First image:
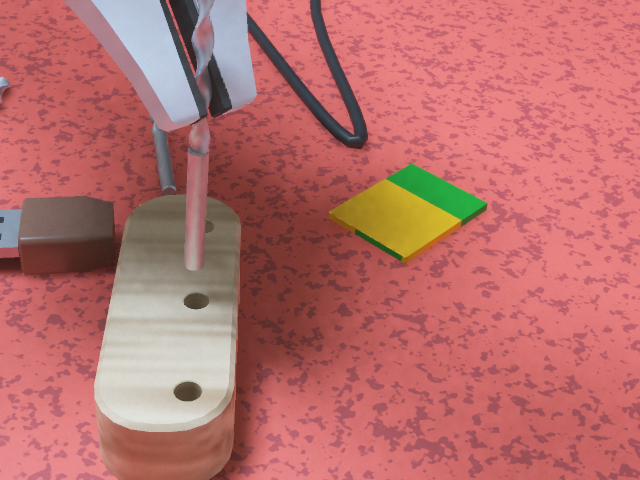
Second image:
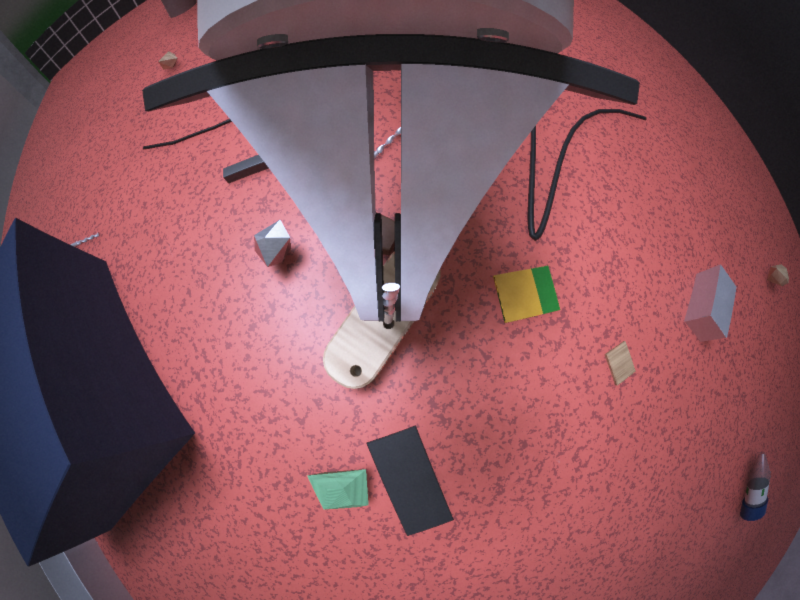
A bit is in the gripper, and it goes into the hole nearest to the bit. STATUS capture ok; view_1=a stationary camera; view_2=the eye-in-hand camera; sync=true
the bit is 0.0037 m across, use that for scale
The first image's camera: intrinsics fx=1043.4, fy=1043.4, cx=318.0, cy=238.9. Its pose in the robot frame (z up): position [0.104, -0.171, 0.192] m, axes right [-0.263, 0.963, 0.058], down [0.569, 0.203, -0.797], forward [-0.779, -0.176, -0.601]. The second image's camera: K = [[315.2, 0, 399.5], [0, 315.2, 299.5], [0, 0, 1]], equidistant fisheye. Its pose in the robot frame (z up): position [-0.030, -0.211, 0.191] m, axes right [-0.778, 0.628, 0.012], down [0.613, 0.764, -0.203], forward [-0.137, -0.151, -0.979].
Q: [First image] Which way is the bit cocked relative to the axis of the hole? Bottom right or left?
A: Left
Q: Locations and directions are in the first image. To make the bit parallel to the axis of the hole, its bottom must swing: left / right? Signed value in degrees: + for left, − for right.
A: -2.6
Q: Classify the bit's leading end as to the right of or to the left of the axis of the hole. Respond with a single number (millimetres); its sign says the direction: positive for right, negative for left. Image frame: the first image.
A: -0.3
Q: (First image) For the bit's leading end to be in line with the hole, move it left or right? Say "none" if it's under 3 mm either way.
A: none
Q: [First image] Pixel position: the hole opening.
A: [196, 300]
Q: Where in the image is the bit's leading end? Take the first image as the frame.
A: [193, 266]
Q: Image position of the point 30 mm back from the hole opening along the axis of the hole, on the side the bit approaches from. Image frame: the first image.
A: [194, 169]
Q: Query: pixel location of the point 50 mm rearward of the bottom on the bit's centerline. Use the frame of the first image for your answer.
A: [203, 19]
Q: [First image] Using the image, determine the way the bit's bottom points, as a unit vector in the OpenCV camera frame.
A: [-0.10, 0.79, 0.60]
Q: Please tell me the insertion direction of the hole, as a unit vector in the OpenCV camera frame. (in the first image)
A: [-0.06, 0.80, 0.60]
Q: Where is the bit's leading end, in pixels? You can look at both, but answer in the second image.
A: [387, 319]
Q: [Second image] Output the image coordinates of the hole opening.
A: [388, 323]
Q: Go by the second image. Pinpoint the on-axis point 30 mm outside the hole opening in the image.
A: [386, 311]
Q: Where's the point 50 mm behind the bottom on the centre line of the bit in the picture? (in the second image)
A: [390, 294]
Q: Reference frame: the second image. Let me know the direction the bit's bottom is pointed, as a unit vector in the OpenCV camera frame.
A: [-0.05, 0.18, 0.98]
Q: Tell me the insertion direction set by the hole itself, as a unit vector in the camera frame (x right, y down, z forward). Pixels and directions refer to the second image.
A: [-0.01, 0.20, 0.98]
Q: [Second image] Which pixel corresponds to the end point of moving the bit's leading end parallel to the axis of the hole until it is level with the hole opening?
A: [388, 322]
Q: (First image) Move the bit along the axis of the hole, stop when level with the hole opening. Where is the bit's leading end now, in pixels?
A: [194, 298]
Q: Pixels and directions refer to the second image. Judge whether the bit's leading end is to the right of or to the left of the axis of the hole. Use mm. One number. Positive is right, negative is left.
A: -0.1
